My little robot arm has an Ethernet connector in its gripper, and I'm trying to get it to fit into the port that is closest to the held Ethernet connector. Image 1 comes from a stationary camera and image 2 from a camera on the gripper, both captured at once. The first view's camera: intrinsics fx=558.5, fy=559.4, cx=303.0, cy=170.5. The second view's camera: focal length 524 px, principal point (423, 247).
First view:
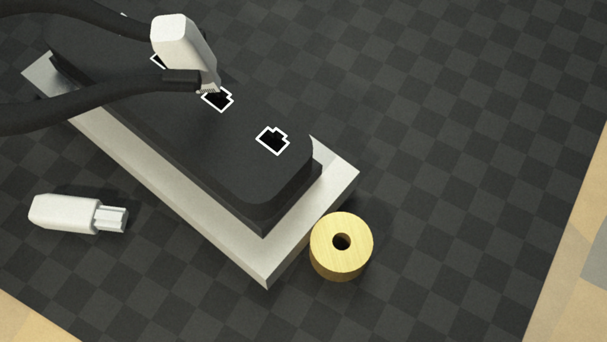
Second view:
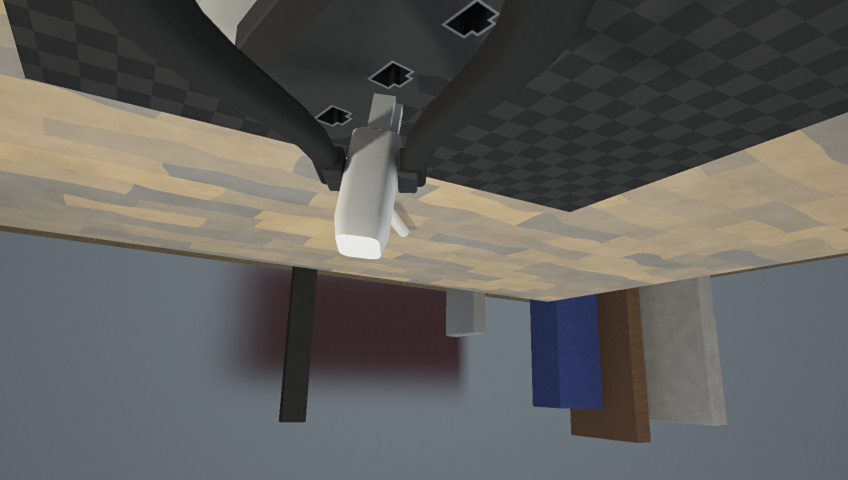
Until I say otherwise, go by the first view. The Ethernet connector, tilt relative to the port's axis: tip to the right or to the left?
Right
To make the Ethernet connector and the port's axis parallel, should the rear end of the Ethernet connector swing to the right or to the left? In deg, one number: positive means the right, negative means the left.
12
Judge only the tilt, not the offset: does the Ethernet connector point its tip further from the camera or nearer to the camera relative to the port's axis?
Further
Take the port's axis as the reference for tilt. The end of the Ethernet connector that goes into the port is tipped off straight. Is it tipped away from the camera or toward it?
away
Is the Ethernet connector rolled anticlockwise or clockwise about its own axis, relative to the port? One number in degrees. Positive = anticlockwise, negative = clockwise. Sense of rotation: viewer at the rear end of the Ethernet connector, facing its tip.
39
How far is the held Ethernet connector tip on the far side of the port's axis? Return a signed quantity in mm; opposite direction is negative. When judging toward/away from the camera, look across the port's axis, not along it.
-0.5
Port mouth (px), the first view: (217, 99)
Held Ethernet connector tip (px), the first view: (209, 86)
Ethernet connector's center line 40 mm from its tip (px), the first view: (177, 41)
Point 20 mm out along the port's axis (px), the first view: (211, 75)
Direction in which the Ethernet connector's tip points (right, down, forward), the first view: [0.17, 0.33, 0.93]
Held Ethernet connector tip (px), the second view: (385, 106)
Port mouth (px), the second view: (390, 75)
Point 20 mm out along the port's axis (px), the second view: (388, 131)
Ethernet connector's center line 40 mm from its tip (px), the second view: (364, 217)
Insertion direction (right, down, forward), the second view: [0.02, -0.97, 0.25]
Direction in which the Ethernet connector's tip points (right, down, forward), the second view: [0.12, -0.90, 0.42]
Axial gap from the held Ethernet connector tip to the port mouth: 12.7 mm
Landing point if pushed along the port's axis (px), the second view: (386, 71)
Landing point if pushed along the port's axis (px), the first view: (212, 100)
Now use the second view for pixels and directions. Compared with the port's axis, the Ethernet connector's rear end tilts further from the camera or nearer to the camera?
Nearer
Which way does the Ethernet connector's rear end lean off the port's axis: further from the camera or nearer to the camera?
Nearer
